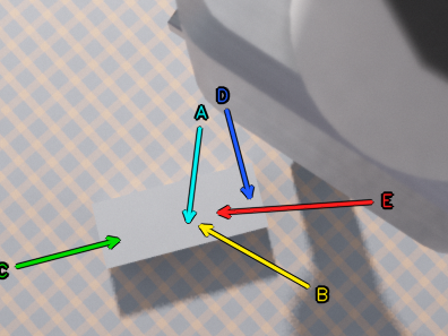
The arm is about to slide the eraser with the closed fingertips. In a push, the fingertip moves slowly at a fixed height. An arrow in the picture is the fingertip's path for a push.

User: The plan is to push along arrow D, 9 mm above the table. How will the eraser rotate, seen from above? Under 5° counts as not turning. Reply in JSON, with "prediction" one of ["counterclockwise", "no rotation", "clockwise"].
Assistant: {"prediction": "clockwise"}

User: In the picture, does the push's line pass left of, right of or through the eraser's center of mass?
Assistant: Right of it

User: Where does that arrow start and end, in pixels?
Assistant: From [226, 110] to [249, 196]
